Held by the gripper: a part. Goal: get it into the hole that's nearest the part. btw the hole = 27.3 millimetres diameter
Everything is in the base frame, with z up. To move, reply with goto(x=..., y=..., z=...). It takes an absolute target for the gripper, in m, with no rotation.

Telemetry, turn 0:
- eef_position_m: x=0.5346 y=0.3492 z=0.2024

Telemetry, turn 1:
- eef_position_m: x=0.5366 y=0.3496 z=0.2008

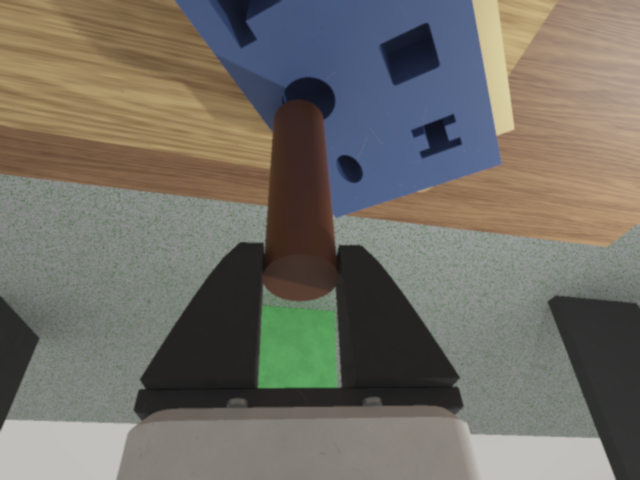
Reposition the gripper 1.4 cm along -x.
goto(x=0.5226, y=0.3496, z=0.2008)
